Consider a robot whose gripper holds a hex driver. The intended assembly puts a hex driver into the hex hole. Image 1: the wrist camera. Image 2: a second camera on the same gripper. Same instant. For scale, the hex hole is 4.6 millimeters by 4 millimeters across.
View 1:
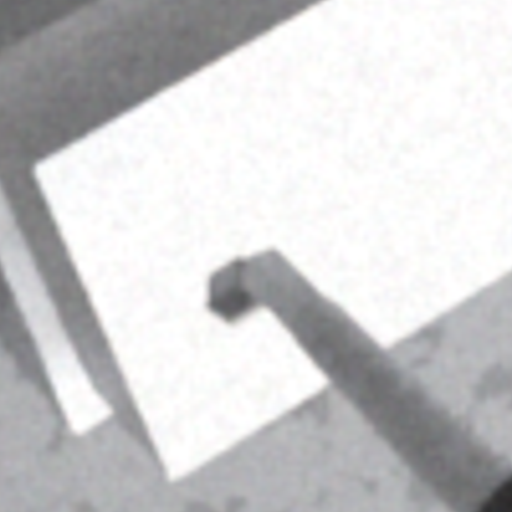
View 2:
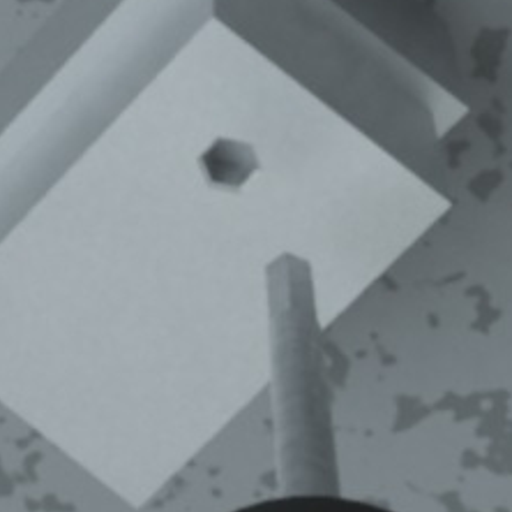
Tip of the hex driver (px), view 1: x=264, y=271
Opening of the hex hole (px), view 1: x=236, y=291
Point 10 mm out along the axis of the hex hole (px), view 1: x=290, y=335
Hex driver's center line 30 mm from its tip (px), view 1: x=449, y=456
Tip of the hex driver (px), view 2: x=289, y=273
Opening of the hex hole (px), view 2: x=229, y=165
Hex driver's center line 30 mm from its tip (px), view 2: x=307, y=473
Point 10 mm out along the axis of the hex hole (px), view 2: x=230, y=221
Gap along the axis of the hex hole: 11.6 mm
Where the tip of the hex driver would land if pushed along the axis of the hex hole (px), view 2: x=285, y=205
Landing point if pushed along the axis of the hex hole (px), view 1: x=202, y=223
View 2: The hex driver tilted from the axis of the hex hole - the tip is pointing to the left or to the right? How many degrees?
Left, 0.8°
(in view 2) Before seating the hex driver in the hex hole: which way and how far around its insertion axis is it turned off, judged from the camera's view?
clockwise 11.5°
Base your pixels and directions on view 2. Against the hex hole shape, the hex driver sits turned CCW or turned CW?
CW
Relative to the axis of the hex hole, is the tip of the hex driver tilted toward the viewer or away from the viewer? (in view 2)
Away
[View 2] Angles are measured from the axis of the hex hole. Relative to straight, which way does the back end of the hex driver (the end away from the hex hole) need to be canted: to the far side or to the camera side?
Far side
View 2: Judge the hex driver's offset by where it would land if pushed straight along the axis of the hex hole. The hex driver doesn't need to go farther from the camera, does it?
No, it doesn't.
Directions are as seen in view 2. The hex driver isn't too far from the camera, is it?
Yes, it is.
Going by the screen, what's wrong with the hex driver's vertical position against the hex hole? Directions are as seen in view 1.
It's high
